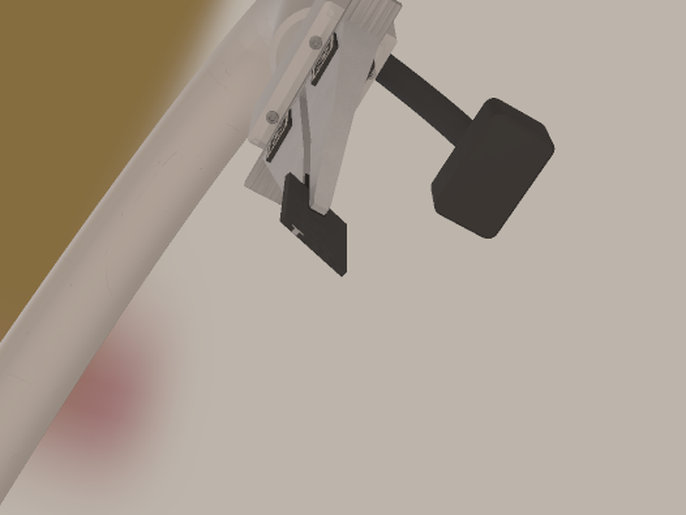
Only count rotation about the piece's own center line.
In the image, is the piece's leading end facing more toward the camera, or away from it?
toward
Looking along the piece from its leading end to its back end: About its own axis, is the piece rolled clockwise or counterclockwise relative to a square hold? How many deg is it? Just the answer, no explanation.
15.9° clockwise
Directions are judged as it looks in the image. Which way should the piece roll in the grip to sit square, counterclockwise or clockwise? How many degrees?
15.9° counterclockwise
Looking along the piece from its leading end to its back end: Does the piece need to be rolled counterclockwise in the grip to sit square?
yes
